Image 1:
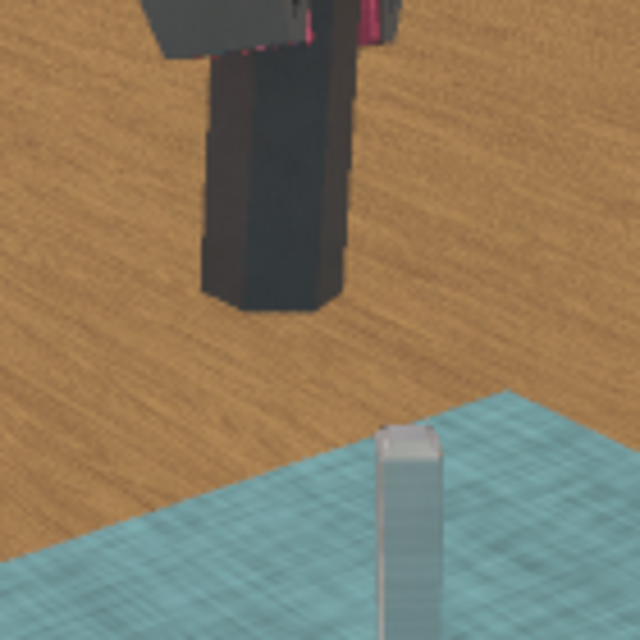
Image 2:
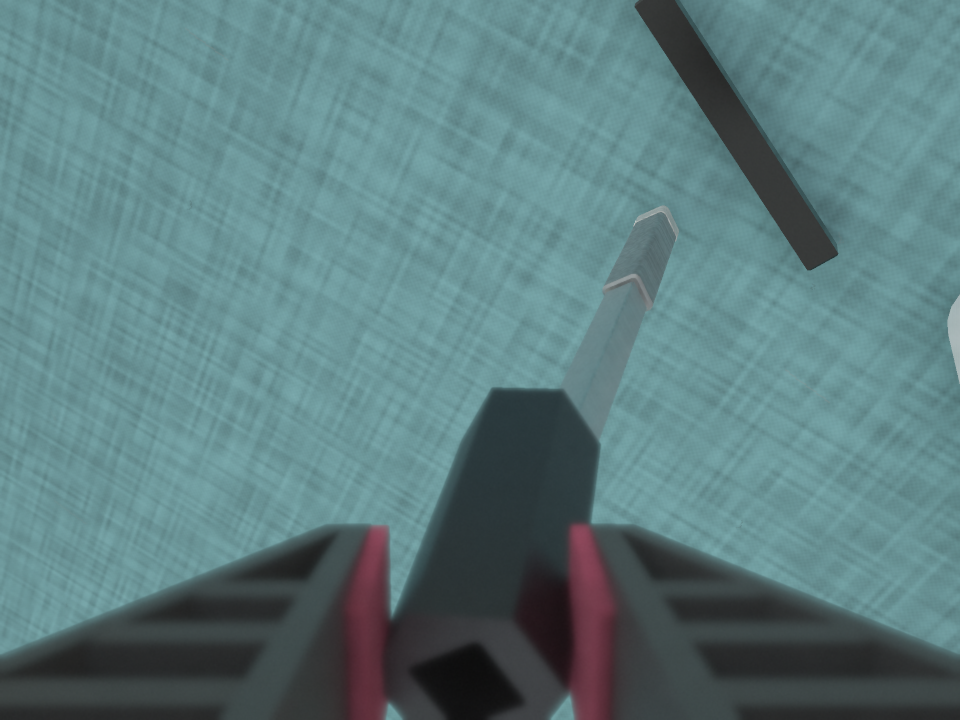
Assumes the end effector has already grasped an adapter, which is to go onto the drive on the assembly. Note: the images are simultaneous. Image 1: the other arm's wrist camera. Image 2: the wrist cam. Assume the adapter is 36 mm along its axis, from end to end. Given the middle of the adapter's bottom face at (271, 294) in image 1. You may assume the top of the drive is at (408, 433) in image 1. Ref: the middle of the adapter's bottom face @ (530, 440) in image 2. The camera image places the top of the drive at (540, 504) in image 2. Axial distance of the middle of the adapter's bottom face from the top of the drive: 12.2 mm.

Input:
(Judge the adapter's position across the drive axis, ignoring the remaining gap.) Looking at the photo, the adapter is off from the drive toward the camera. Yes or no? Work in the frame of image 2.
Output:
Yes
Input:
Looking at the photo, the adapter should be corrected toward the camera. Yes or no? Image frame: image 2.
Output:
No
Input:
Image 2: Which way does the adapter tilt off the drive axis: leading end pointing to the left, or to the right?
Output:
left
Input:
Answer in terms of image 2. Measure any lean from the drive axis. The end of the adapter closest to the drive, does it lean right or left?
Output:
It leans left.
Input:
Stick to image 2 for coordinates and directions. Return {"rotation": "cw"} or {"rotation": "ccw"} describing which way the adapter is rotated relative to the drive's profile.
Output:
{"rotation": "ccw"}
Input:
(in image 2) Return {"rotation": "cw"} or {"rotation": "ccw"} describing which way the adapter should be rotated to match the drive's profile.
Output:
{"rotation": "cw"}
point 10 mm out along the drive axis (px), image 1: (408, 344)
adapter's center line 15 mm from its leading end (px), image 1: (278, 156)
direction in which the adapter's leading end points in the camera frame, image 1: [0.00, 0.96, 0.29]
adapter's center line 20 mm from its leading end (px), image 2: (500, 555)
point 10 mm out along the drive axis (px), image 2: (520, 549)
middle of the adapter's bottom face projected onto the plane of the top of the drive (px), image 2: (554, 392)
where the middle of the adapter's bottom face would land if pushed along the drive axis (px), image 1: (273, 398)
